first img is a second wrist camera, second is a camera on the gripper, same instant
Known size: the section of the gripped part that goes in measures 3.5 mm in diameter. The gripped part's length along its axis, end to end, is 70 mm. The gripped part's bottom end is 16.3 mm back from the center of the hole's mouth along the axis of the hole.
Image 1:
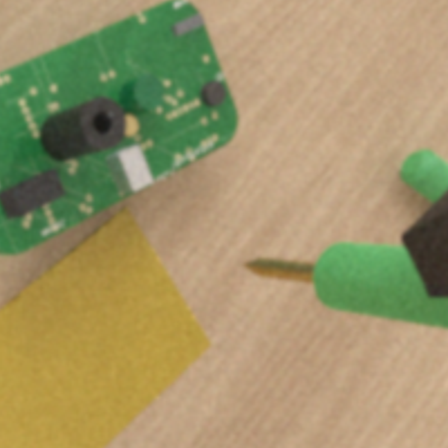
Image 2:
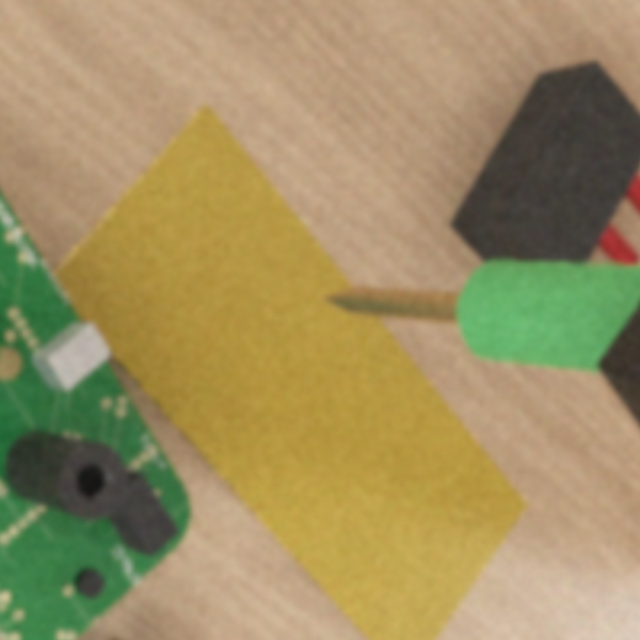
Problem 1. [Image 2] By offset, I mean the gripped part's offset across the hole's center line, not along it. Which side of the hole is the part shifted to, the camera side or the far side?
The far side, 20.7 mm.
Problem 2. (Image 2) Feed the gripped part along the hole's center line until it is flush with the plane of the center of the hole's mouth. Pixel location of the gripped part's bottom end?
[248, 299]
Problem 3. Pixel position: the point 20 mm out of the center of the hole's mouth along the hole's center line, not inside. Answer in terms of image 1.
[166, 101]
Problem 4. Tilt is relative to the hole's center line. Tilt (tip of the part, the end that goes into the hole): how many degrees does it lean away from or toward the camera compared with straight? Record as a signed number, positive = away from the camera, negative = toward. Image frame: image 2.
-6°
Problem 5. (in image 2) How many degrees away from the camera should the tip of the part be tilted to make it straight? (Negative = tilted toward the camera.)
6°
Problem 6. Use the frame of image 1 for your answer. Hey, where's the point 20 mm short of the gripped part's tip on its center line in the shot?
[320, 273]
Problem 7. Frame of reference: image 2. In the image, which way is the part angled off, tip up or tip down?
Tip up
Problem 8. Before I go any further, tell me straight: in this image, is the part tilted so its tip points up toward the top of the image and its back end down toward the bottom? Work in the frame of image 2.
Yes
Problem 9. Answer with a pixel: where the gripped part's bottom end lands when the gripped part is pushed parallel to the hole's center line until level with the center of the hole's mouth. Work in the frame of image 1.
[188, 266]
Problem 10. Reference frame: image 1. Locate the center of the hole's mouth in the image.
[104, 123]
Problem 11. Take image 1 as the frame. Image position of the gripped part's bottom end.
[243, 264]
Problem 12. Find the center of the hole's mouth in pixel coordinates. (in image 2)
[93, 481]
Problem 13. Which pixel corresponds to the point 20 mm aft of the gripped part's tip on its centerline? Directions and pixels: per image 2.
[457, 308]
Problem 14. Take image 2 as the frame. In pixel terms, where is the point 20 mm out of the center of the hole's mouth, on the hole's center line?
[176, 503]
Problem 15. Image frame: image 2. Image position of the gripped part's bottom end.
[325, 298]
